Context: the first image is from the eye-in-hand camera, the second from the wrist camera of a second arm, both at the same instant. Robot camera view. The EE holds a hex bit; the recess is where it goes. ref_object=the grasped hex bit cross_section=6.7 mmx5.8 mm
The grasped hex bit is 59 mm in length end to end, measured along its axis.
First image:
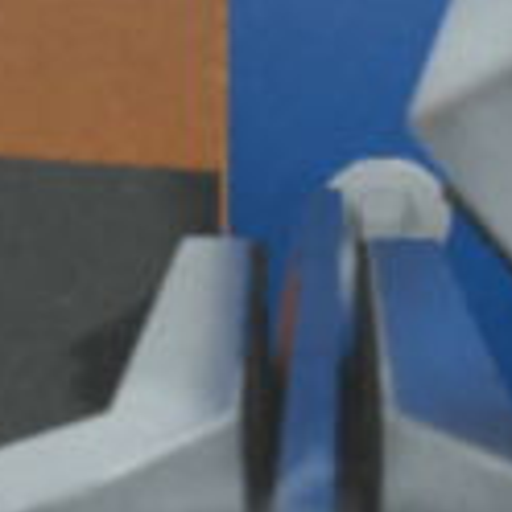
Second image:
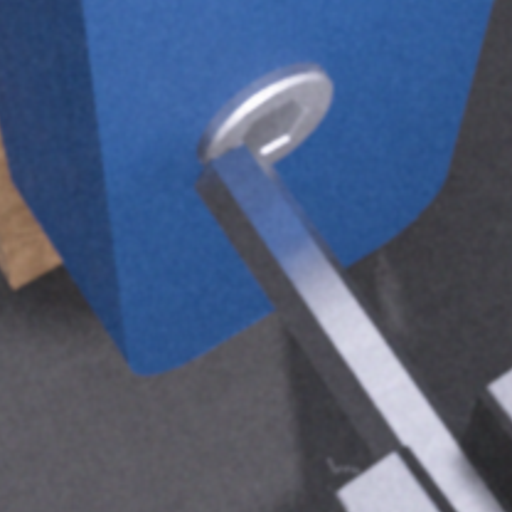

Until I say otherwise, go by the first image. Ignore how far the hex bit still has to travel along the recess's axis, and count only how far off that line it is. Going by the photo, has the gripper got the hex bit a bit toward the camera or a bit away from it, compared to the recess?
A bit toward the camera, 1.7 mm.

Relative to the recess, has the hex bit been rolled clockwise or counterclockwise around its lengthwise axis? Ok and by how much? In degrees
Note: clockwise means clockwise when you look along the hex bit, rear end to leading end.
counterclockwise, 1°

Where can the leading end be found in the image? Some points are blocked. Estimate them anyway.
[326, 214]

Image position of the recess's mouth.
[384, 223]

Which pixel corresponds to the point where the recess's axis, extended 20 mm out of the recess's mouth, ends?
[393, 316]

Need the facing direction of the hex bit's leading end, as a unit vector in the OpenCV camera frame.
[0.01, -0.29, 0.96]

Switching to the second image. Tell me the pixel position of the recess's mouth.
[272, 130]

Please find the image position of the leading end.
[225, 165]

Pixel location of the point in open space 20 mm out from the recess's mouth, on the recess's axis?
[407, 310]

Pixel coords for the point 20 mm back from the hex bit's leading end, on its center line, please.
[356, 355]

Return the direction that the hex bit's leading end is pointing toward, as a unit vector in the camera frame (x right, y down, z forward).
[-0.54, -0.72, 0.44]

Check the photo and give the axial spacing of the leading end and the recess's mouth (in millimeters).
1.3 mm

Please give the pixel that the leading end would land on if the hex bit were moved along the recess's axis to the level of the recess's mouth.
[216, 153]

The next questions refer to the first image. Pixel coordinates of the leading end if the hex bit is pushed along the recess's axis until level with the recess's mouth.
[326, 209]

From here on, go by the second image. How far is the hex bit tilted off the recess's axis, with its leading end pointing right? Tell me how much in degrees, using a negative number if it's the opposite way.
1
